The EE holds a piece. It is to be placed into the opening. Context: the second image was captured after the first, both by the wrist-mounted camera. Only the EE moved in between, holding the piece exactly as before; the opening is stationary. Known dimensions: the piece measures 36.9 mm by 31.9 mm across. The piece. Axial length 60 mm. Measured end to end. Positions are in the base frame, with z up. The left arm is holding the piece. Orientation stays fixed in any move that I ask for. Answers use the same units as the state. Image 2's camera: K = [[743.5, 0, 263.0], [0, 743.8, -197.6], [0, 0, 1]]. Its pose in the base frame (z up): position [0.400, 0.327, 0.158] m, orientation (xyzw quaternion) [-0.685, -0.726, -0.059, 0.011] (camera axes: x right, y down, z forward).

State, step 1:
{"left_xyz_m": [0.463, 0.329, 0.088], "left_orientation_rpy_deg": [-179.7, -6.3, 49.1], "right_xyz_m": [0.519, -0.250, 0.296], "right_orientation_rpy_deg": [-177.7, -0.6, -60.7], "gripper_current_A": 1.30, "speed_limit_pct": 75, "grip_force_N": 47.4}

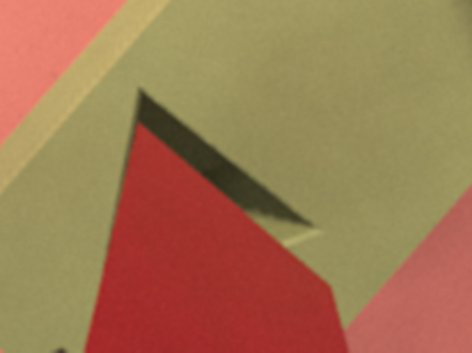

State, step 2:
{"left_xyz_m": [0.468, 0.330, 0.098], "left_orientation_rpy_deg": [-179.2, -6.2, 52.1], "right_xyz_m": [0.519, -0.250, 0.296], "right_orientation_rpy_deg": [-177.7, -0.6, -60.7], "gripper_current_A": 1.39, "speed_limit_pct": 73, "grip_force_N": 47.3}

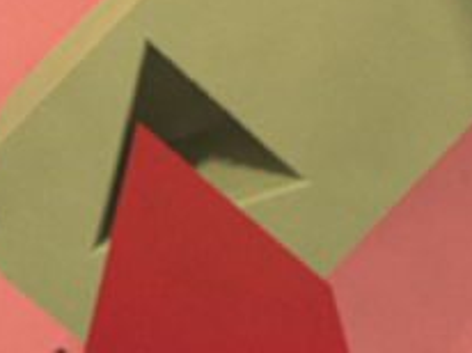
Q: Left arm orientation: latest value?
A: [-179.2, -6.2, 52.1]

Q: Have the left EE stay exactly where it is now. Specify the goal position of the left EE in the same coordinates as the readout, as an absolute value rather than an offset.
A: [0.468, 0.330, 0.098]
